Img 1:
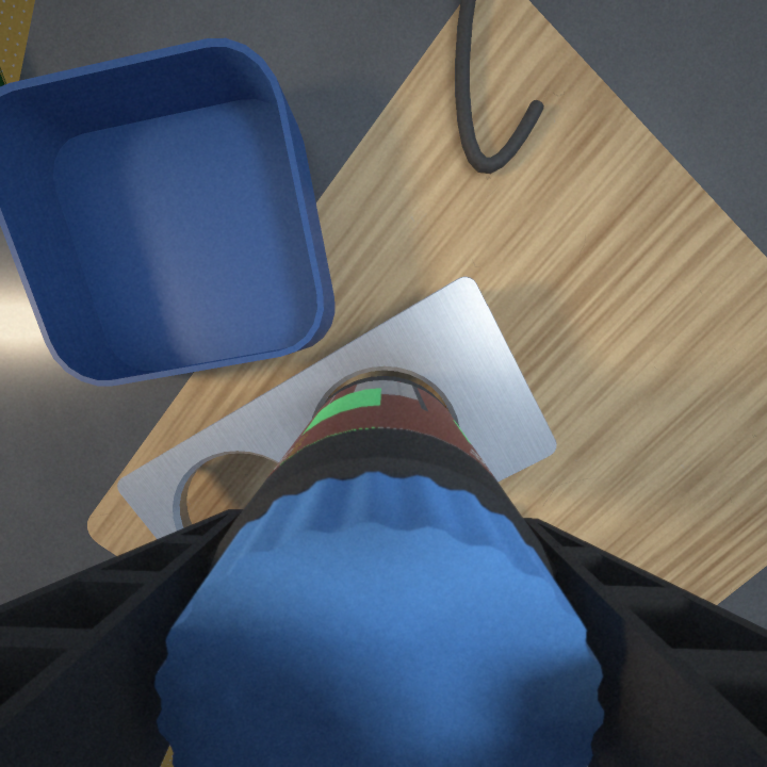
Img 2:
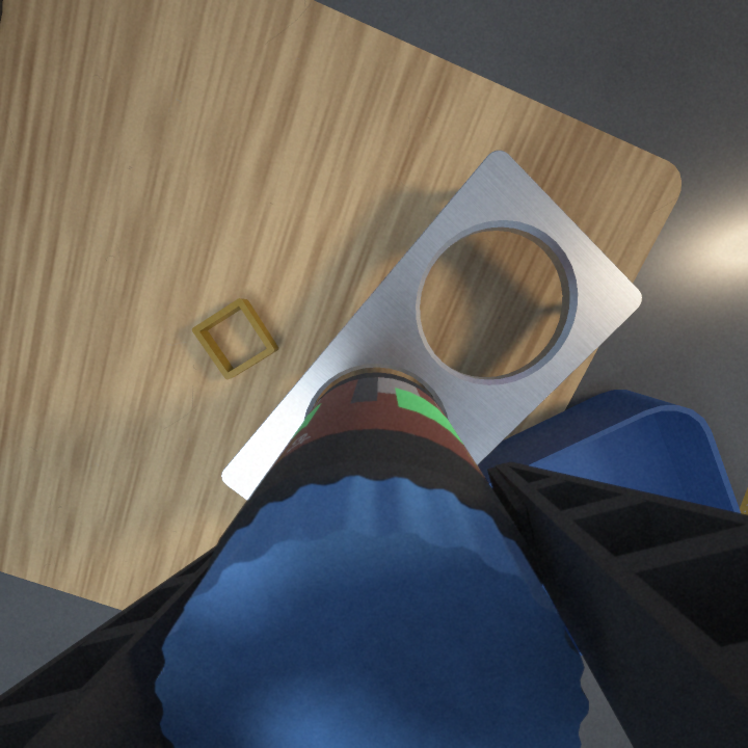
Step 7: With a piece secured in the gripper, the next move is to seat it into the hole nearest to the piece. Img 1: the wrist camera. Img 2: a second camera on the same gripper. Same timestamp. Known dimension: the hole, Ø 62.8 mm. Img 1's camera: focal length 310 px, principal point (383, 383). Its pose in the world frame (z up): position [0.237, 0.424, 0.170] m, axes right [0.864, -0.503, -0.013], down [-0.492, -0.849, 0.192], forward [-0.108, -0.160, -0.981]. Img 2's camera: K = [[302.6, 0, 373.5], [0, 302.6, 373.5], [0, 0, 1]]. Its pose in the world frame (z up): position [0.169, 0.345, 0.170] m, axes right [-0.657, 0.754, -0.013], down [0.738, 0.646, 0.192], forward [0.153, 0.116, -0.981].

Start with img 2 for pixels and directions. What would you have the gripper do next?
It's lined up and straight, so guide it straight in.
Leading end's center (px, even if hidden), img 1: (383, 447)
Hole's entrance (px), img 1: (384, 441)
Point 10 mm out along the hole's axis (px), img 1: (384, 450)
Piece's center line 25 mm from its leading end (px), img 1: (382, 475)
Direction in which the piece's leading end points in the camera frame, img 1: [0.01, -0.19, 0.98]
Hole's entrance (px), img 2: (375, 436)
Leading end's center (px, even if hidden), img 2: (376, 441)
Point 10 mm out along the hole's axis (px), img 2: (375, 445)
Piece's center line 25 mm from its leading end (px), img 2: (375, 470)
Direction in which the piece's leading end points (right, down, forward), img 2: [0.02, -0.19, 0.98]
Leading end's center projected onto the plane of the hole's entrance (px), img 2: (376, 435)
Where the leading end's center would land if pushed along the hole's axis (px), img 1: (383, 441)
